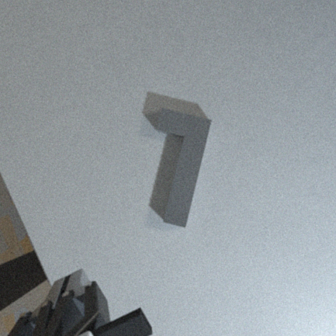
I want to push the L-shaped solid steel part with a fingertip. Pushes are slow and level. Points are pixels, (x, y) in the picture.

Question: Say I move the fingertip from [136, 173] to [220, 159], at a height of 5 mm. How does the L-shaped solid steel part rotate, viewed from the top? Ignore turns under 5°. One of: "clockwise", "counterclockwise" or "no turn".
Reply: counterclockwise
